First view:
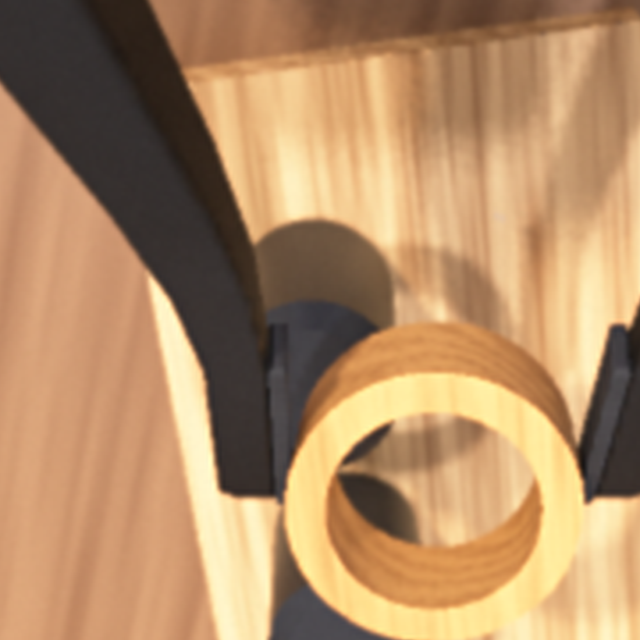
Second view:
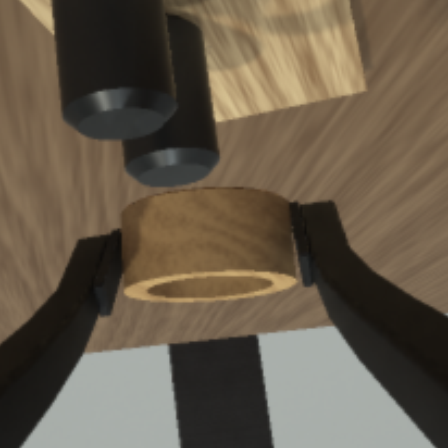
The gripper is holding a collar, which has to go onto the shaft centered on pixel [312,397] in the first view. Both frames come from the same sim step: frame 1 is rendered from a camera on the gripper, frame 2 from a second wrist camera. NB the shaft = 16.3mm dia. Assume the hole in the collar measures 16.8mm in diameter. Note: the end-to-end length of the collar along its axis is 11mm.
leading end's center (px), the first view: (435, 455)
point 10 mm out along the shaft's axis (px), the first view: (311, 444)
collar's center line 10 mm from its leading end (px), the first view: (433, 511)
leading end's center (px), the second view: (205, 209)
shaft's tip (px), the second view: (121, 124)
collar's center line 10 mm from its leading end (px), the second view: (209, 283)
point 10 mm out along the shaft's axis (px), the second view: (128, 192)
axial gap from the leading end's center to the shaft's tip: 14.4 mm
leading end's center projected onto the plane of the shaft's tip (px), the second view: (192, 110)
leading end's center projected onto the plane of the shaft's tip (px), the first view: (427, 386)
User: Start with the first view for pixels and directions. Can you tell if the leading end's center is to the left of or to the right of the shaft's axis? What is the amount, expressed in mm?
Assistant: 10.3 mm right
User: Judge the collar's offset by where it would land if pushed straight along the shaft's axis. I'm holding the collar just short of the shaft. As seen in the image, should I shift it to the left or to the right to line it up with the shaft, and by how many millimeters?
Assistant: To the left, 10.3 mm
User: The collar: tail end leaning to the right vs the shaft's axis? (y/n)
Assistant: no
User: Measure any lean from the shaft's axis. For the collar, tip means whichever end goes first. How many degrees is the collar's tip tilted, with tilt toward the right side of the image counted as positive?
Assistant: 4°
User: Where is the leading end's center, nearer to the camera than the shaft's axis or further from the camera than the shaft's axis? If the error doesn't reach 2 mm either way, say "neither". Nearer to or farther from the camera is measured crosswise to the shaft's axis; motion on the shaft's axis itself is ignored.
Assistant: neither
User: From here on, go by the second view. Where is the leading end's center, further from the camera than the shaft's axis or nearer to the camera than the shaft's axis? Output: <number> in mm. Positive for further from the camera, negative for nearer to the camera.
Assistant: -2.3
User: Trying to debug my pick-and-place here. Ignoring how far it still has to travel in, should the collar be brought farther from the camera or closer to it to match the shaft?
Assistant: Farther
